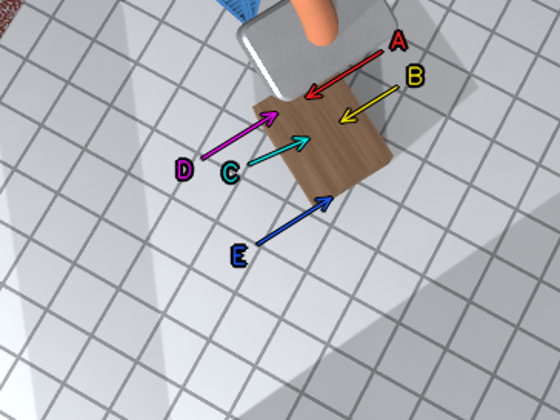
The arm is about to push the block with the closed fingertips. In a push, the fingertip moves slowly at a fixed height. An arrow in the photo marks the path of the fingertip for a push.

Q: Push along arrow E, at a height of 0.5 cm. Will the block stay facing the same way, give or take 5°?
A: No.
